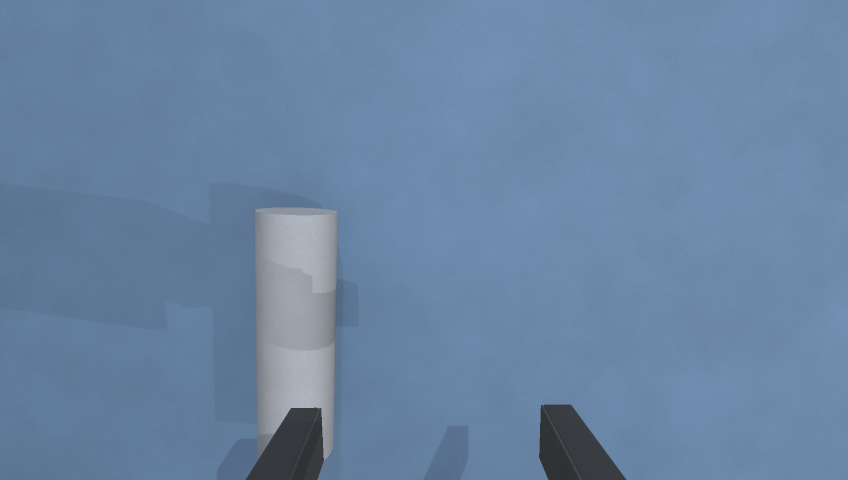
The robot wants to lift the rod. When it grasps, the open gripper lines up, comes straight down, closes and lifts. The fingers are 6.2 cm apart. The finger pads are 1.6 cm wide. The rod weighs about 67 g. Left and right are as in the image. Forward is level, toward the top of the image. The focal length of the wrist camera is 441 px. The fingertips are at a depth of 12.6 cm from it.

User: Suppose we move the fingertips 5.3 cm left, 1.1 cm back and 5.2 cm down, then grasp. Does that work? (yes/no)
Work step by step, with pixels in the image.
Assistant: Open fingertips: [219, 385] and [373, 383]
Their height above the table: 1.9 cm
Way in: clear.
The fingers overlap it by 1.2 cm from their tips.
Width at the pads: 3.0 cm
Once gripped, the pads press on it about 15° from head-on.
Weight: about 67 g
Center of mass: [296, 334], 2.0 cm horizontally from the middle of where it's gripped
The pads can hold that.
Answer: yes
